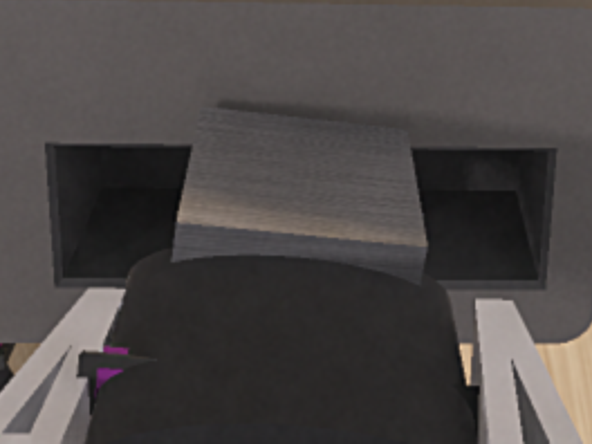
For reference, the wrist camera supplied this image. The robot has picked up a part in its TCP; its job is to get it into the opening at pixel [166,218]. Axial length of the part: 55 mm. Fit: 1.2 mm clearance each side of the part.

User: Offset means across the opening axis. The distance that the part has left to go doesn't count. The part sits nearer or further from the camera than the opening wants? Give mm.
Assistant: Nearer, 11.1 mm.

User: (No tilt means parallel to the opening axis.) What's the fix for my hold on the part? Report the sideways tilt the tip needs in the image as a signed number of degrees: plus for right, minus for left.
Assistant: 2.6°

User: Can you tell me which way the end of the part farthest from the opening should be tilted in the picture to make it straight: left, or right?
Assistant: Left

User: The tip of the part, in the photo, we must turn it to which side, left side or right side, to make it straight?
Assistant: right

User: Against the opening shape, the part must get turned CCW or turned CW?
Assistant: CCW

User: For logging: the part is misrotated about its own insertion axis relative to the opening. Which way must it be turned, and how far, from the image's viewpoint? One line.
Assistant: counterclockwise 7.8 degrees

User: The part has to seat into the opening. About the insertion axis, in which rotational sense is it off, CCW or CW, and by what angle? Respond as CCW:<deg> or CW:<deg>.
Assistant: CW:7.8

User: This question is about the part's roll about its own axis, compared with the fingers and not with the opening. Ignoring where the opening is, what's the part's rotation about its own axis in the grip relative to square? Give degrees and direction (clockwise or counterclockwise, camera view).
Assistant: 7.8° clockwise

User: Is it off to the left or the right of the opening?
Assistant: right

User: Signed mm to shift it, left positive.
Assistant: 16.7 mm
